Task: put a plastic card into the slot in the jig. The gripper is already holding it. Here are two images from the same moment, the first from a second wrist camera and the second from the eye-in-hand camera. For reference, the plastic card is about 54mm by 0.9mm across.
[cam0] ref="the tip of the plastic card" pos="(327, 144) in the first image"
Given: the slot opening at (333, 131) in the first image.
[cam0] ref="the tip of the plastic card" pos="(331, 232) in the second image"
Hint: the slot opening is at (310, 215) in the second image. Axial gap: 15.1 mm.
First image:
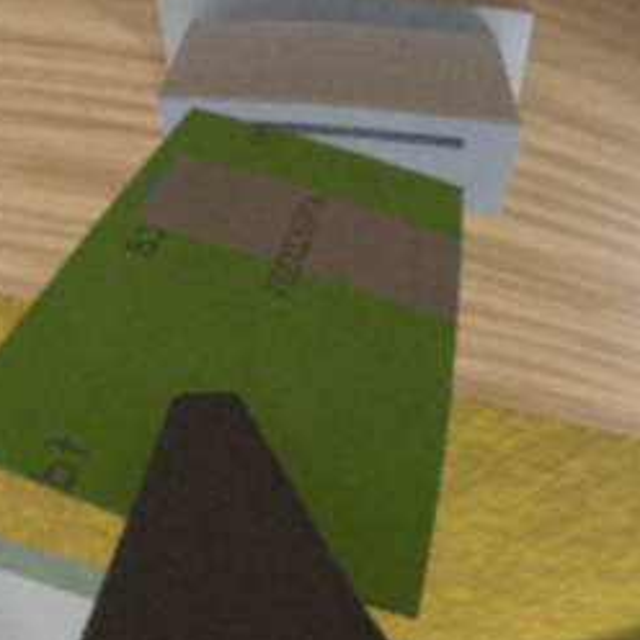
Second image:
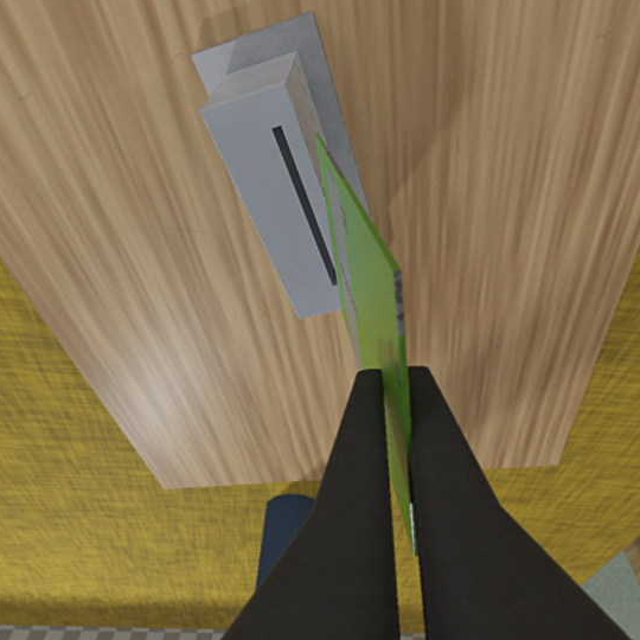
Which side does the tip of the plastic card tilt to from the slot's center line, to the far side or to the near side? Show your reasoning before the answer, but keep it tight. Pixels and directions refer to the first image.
Tip at (327, 144)
50 mm back along its center line: (261, 307)
If it were straight, that would be at (299, 360)
The difference has a component of 40.2 px to the near side
At about 4.36 px/mm, that's 40.2 / 4.36 = 9.2 mm
Its back end leans asin(9.2 / 50) = 11° that way, so its tip points to the far side
=> far side

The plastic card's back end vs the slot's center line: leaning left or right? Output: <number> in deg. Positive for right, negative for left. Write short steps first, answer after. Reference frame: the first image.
Tip at (327, 144)
50 mm back along its center line: (261, 307)
If it were straight, that would be at (299, 360)
The difference has a component of 43.8 px left
At about 7.3 px/mm, that's 43.8 / 7.3 = 6.0 mm
Its back end leans asin(6.0 / 50) = 7° that way, so its tip points right
=> -7

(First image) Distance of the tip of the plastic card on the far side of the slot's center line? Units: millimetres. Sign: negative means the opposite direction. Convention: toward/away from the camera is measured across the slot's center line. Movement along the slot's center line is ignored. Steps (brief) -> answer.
The first image: tip at (327, 144), slot at (333, 131)
The second image: tip at (331, 232), slot at (310, 215)
Let g be the gap along the axis, d the offset away from the first image's camera, and s the offset to the right in the first image
s ≈ -0.9 mm
In the first image it looks 2.8 mm out along the axis: 0.59 g + 0.81 d = 2.8
In the second image it looks 6.6 mm across the axis (right is positive): -0.92 d + 0.38 s = 6.6
Solving: g = 15.1 mm, d = -7.5 mm
=> -7.5

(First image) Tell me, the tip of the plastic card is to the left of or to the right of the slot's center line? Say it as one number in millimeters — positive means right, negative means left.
-0.9

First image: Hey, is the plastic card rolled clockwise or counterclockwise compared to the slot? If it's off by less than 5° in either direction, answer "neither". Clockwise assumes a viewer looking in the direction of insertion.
clockwise
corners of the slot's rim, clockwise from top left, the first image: (203, 118), (464, 138), (462, 149), (204, 129)
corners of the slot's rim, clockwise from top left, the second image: (271, 128), (281, 125), (340, 284), (332, 286)
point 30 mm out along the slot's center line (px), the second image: (303, 268)
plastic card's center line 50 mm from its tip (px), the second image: (362, 318)
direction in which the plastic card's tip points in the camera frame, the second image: [-0.17, -0.54, 0.82]
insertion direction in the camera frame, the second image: [-0.01, -0.68, 0.73]
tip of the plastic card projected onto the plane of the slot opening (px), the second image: (332, 208)
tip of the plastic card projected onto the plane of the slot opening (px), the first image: (331, 101)

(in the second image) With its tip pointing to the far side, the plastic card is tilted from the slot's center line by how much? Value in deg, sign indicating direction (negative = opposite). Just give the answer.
10

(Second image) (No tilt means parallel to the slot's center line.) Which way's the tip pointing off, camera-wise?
Away from the camera.
